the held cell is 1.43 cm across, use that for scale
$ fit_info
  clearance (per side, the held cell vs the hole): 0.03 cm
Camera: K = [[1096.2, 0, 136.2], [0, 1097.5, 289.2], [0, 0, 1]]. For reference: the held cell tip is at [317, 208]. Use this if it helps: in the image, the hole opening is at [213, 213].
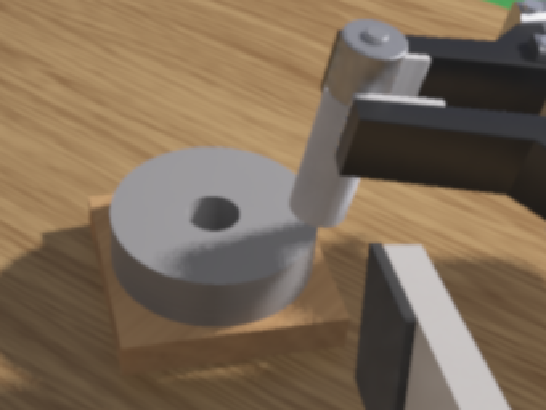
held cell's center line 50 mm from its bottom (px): [375, 37]
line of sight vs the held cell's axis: 49°
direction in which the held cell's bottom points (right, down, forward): [-0.13, 0.66, 0.74]
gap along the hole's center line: 22.2 mm
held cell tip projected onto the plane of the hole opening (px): [307, 273]
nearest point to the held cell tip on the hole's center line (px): [217, 148]
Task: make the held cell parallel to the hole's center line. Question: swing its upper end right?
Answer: no
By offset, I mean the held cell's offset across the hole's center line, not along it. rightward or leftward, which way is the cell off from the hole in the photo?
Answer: rightward
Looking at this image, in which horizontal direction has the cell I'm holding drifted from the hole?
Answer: To the right.
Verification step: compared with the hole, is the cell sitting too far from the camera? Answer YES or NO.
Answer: NO
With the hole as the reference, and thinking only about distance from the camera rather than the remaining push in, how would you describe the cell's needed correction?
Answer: Further from the camera
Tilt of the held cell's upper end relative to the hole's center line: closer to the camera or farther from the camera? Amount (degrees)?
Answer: closer, 2°
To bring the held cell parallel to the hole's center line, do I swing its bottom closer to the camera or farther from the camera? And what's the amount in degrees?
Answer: closer, 2°
